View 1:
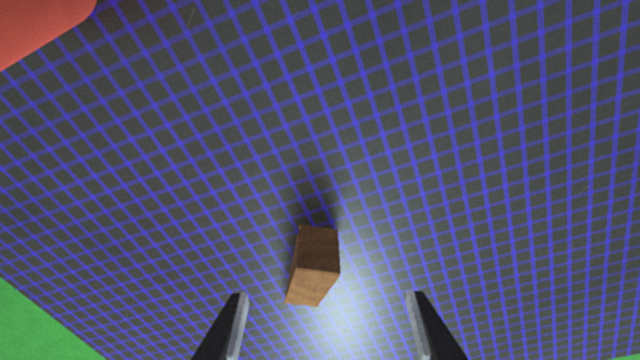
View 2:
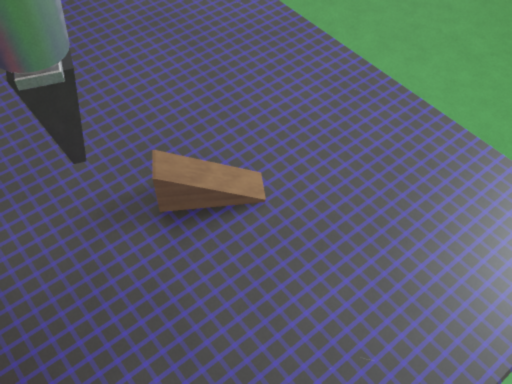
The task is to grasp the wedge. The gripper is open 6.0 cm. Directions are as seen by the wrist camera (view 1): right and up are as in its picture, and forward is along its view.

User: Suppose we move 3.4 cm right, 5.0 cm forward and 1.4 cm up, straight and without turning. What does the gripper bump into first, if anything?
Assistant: Nothing

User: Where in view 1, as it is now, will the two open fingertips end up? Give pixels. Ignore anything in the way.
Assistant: (332, 239) and (447, 237)

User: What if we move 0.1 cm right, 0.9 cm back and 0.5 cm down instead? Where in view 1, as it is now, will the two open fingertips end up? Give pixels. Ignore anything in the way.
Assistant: (244, 320) and (414, 318)

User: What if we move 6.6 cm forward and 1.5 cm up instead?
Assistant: (272, 232) and (377, 230)
